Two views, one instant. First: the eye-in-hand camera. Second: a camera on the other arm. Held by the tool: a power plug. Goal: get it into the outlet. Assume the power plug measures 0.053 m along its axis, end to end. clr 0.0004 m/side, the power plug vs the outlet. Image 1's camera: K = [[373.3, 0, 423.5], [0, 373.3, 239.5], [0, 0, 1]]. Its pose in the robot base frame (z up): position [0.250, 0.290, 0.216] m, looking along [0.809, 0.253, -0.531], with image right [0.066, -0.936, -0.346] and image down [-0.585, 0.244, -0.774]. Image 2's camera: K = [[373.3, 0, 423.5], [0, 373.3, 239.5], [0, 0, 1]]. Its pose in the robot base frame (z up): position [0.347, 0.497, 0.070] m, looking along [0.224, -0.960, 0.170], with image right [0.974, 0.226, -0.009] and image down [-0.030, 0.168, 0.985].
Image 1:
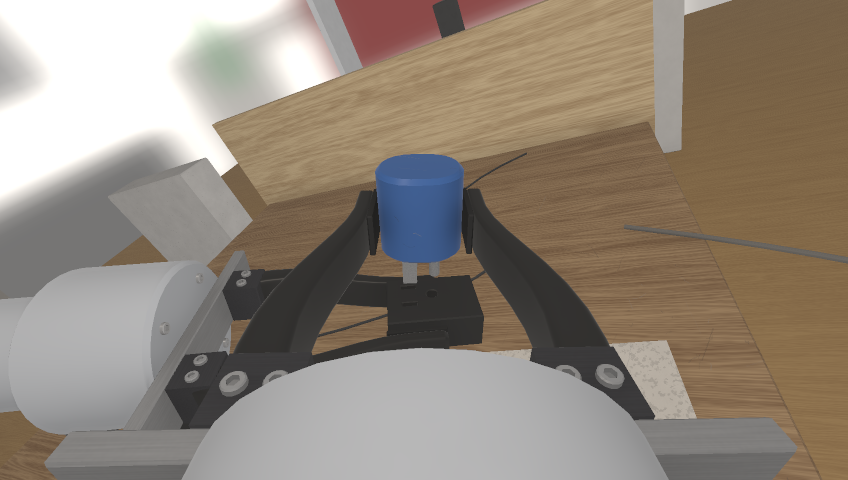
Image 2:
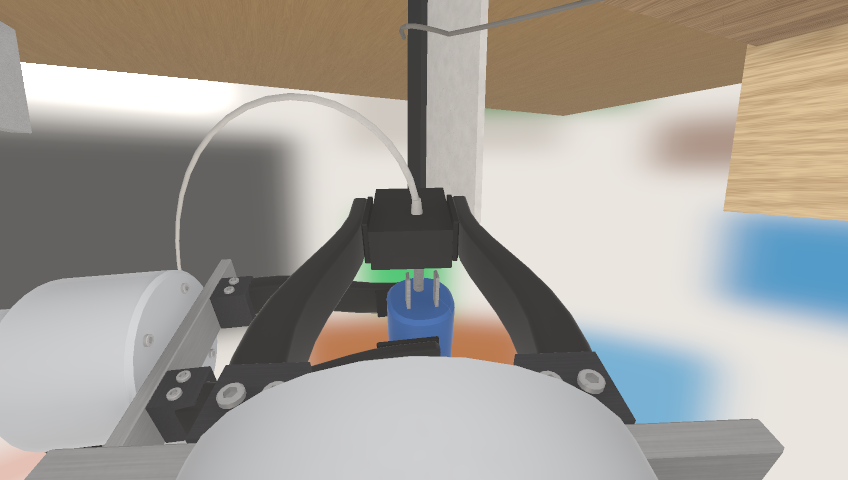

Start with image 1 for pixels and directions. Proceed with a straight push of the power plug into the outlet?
No. Turn the power plug 6° anticlockwise, as seen from its back end. Shift the power plug 1 mm to the left and 1 mm nearer to the camera. Then slide it straight in.
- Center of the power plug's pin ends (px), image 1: (421, 274)
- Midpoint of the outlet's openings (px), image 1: (419, 294)
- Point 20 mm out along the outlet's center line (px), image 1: (418, 259)
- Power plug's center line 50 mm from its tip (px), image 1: (419, 173)
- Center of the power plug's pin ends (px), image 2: (420, 268)
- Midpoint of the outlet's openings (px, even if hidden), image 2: (417, 249)
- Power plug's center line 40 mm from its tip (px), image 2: (419, 335)
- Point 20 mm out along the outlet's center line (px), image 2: (418, 286)
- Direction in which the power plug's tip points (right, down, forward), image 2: [0.01, -0.87, -0.49]
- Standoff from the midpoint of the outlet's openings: 11 mm
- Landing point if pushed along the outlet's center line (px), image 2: (420, 247)
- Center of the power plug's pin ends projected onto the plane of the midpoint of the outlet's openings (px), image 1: (422, 292)
